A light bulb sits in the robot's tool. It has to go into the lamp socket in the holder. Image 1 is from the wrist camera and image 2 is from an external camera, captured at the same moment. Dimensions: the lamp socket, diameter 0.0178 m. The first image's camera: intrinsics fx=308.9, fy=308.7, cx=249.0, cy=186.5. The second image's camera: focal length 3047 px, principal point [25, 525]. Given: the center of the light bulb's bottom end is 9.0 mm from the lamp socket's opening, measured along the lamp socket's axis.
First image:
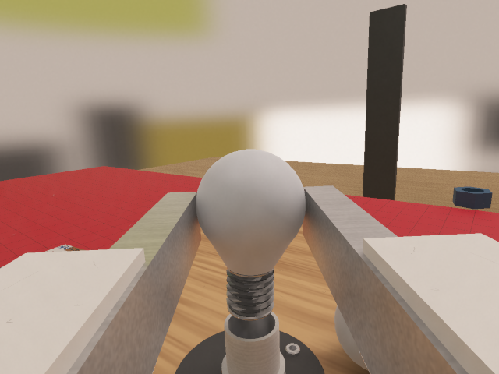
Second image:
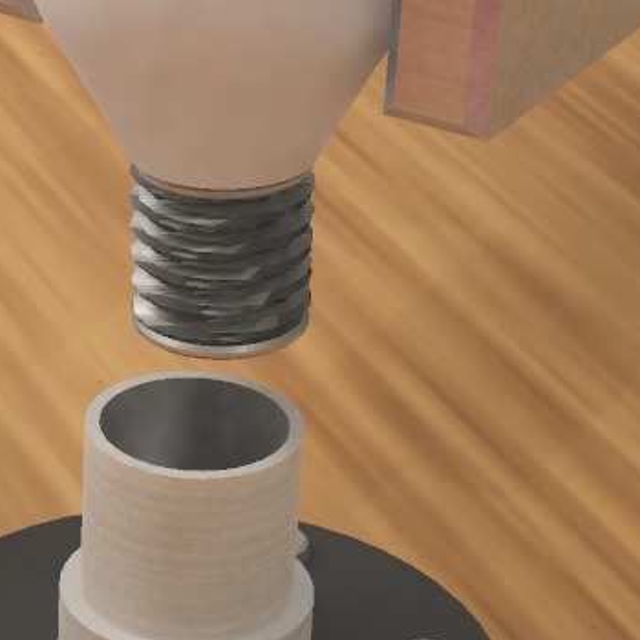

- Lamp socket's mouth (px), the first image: [251, 322]
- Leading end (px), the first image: [250, 306]
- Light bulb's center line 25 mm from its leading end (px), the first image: [250, 241]
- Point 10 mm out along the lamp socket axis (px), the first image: [250, 298]
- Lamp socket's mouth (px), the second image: [194, 423]
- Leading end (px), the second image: [220, 323]
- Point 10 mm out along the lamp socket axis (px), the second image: [199, 327]
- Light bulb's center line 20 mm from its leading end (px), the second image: [223, 120]
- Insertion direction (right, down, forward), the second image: [-0.01, 0.85, 0.52]
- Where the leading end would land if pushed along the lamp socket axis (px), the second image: [216, 407]
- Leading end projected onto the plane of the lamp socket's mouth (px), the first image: [251, 329]
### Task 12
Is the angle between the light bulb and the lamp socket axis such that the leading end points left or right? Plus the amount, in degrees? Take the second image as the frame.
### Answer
2° right
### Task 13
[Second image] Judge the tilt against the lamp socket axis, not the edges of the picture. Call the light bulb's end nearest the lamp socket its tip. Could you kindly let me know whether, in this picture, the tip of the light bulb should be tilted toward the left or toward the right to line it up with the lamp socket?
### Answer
The tip should be tilted toward the left.
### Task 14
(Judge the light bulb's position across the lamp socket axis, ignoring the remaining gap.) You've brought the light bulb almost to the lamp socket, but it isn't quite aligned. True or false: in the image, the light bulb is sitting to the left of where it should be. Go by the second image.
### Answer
False
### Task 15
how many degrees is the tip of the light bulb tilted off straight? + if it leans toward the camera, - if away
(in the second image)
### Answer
+2°
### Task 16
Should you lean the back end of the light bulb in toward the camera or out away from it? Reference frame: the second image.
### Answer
toward
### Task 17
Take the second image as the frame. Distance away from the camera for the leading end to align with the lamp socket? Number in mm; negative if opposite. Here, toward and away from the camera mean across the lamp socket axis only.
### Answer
-3.1
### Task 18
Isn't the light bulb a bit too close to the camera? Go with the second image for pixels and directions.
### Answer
No
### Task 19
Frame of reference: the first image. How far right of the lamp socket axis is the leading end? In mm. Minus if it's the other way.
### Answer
-0.2
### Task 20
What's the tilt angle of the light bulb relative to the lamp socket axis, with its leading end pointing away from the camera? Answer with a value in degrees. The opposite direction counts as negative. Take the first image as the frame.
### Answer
1
